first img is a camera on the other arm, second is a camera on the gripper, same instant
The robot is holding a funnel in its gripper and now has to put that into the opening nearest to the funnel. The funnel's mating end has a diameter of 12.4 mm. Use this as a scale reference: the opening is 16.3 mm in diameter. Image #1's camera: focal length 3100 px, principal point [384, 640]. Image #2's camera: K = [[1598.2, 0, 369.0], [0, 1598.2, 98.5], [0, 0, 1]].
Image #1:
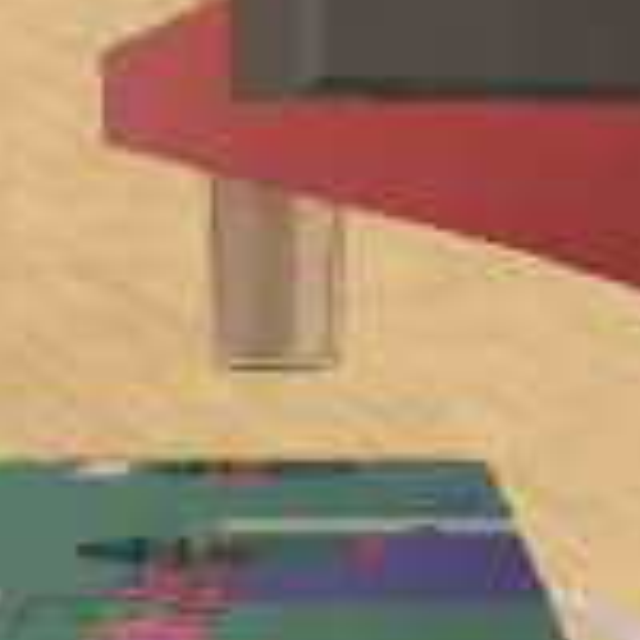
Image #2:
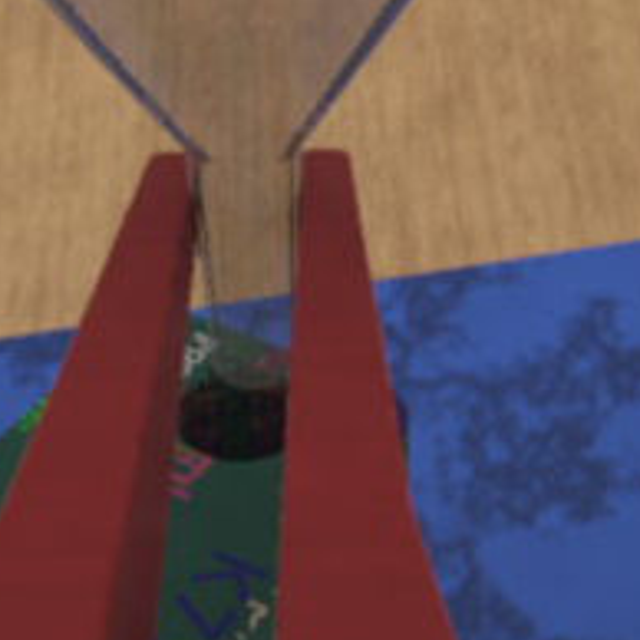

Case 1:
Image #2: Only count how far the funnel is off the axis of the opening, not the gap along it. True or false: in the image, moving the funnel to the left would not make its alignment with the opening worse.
True
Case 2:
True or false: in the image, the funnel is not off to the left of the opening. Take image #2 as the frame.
True
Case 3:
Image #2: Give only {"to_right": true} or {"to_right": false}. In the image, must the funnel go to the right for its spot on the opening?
{"to_right": false}
